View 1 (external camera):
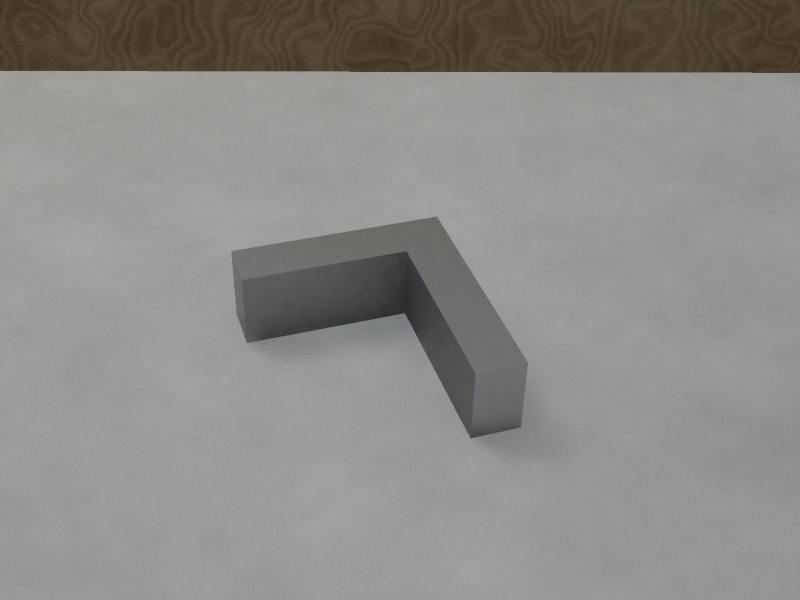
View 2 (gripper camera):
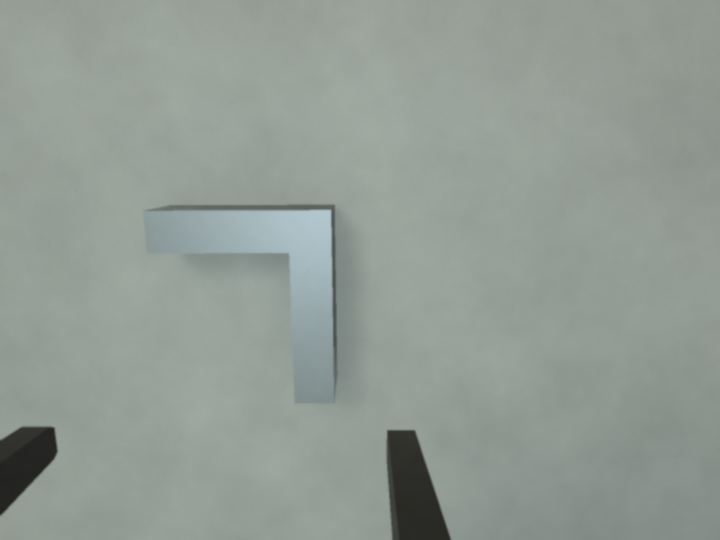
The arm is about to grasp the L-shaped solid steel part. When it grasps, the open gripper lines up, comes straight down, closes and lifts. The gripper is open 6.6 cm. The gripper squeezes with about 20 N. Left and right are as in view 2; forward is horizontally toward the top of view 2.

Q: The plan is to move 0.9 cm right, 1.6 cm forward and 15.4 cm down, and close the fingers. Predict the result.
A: A finger hits the L-shaped solid steel part on the way in.

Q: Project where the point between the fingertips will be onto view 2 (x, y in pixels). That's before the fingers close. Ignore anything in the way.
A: [324, 241]

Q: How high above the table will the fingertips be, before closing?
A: 0.8 cm

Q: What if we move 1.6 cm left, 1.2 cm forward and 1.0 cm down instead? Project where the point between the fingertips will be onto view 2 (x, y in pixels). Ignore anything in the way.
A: [156, 366]
